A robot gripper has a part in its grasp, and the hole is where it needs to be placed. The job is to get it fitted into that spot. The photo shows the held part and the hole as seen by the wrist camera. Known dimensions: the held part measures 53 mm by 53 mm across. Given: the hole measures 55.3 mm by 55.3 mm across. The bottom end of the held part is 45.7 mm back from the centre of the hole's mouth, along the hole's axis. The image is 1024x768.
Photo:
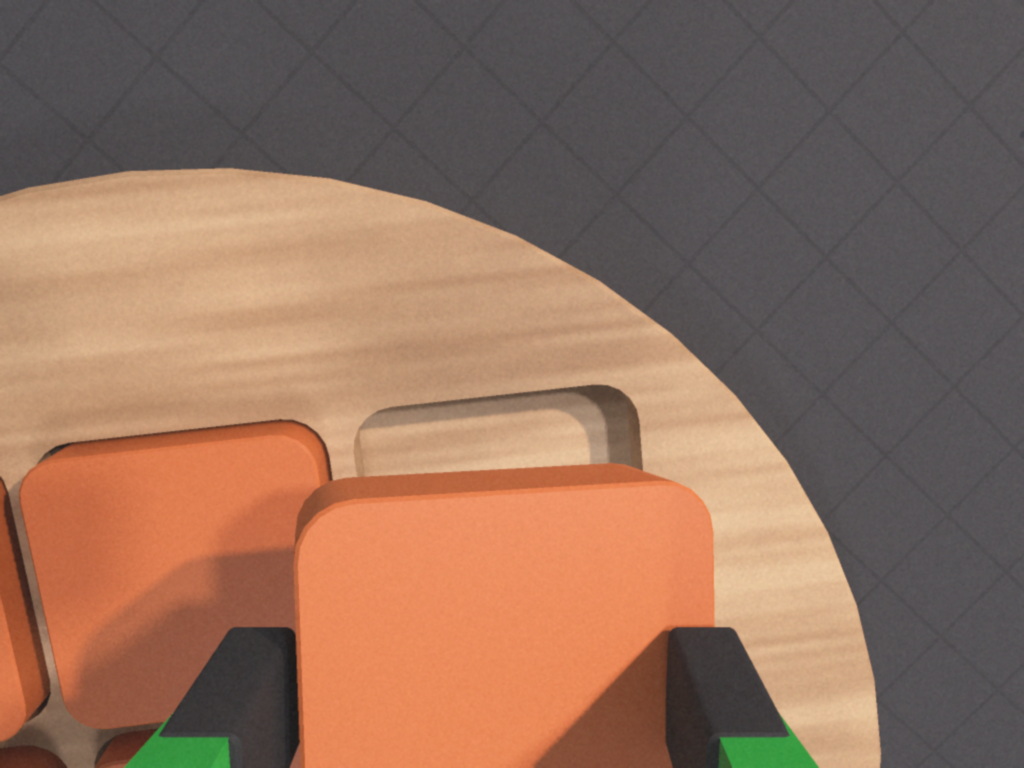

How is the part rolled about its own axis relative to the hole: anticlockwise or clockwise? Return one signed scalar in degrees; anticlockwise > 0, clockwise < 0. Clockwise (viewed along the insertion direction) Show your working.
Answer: Across its leading end, its midline runs from (300, 669) to (657, 632)
Matched to the hole, that would run from (301, 687) to (656, 616)
So it's rolled about 6° clockwise
Final answer: -6
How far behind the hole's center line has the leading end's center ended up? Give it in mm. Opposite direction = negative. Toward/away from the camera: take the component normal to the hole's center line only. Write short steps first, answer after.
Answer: Leading end at (486, 650), hole at (507, 532)
Gap along the axis ≈ 45.7 mm
Pushed straight in, it lands at (477, 538)
Its miss has a component of 2.0 px away from the viewer
Scale that way ≈ 4.83 px/mm
Offset = 2.0 / 4.83 = 0.4 mm
Final answer: 0.4
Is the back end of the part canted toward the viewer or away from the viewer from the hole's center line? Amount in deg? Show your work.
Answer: Leading end at (486, 650)
20 mm back along its center line: (518, 701)
If it were straight, that would be at (493, 727)
The difference has a component of 19.1 px toward the viewer
At about 7.31 px/mm, that's 19.1 / 7.31 = 2.6 mm
Its back end leans asin(2.6 / 20) = 7° that way, so its leading end points away from the viewer
Final answer: Toward, 7 deg
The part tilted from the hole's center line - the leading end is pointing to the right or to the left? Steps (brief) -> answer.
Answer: Leading end at (486, 650)
20 mm back along its center line: (518, 701)
If it were straight, that would be at (493, 727)
The difference has a component of 28.4 px to the right
At about 8.07 px/mm, that's 28.4 / 8.07 = 3.5 mm
Its back end leans asin(3.5 / 20) = 10° that way, so its leading end points to the left
Final answer: Left
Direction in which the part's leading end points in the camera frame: [-0.23, -0.04, 0.97]
